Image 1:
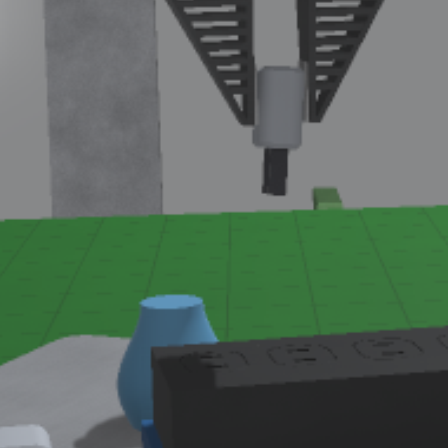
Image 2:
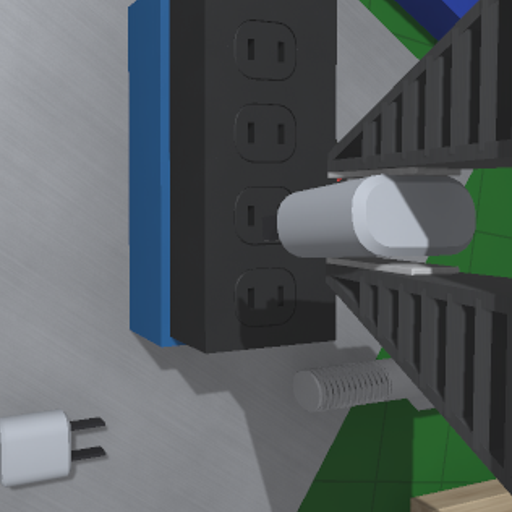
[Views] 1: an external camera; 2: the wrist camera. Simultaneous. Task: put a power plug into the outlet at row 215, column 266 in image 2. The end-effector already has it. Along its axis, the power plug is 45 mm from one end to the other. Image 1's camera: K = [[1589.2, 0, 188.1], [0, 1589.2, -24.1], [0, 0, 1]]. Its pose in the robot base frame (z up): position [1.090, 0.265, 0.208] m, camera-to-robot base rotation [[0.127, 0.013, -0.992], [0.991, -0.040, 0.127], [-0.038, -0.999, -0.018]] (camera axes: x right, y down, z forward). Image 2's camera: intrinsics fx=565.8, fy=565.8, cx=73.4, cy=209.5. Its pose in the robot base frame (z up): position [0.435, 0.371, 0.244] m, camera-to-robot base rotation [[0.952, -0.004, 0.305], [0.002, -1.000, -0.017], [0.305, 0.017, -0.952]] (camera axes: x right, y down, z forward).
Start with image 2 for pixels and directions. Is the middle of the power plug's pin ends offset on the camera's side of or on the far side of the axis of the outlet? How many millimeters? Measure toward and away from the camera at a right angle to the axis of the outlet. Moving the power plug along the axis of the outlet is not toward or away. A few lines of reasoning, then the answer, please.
Image 2: leading end at [286, 228], outlet at [266, 215]
Image 1: leading end at [273, 194], outlet at [301, 355]
Let g be the gap along the axis, d the offset away from image 2's camera, and s the offset downward in image 2
s ≈ 3.7 mm
In image 2 it looks 5.2 mm out along the axis: 0.6 g + 0.8 d - 0.01 s = 5.2
In image 1 it looks 55.7 mm out along the axis: 0.97 g - 0.25 d - 0.03 s = 55.7
Solving: g = 49.6 mm, d = -30.7 mm
So: 30.7 mm to the camera's side
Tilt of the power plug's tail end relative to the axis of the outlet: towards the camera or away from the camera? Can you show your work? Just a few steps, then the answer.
Leading end at [286, 228]
30 mm back along its center line: [365, 220]
If it were straight, that would be at [379, 235]
The difference has a component of 13.5 px towards the camera
At about 3.71 px/mm, that's 13.5 / 3.71 = 3.6 mm
Its tail end leans asin(3.6 / 30) = 7° that way, so its leading end points away from the camera
So: Towards
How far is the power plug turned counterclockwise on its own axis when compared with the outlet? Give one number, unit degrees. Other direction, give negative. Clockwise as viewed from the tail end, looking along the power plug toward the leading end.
-1
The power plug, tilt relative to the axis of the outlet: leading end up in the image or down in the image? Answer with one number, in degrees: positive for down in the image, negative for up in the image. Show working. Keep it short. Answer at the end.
Leading end at [286, 228]
30 mm back along its center line: [365, 220]
If it were straight, that would be at [379, 235]
The difference has a component of 14.6 px up in the image
At about 4.7 px/mm, that's 14.6 / 4.7 = 3.1 mm
Its tail end leans asin(3.1 / 30) = 6° that way, so its leading end points down in the image
So: 6
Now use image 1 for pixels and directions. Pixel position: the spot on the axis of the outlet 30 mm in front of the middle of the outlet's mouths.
[298, 266]
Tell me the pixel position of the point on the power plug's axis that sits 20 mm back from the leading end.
[276, 138]
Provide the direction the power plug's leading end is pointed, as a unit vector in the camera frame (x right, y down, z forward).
[-0.06, 0.99, -0.11]
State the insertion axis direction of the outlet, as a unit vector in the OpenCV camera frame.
[0.04, 1.00, 0.02]
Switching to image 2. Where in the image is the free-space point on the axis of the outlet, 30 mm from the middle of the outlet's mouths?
[326, 218]
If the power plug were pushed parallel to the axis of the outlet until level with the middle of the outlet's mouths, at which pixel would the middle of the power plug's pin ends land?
[191, 221]
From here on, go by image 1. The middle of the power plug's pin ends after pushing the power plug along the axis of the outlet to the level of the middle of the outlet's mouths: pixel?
[279, 334]
